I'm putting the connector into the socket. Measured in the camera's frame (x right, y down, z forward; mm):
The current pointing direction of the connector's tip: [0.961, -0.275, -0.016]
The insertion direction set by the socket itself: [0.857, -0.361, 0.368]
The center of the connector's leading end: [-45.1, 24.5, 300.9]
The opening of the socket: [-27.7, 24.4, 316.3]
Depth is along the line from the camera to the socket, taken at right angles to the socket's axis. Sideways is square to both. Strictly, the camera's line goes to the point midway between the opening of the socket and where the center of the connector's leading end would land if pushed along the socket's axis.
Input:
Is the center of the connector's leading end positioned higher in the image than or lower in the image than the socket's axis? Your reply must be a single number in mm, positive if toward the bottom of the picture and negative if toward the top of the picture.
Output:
-6.5
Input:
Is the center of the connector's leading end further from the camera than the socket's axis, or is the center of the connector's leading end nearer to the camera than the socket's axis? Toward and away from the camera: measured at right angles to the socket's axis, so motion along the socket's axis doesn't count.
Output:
nearer
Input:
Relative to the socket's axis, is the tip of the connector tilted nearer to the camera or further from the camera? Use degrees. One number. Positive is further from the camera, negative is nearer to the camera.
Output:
-22
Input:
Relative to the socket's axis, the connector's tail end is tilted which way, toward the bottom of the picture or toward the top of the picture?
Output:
up
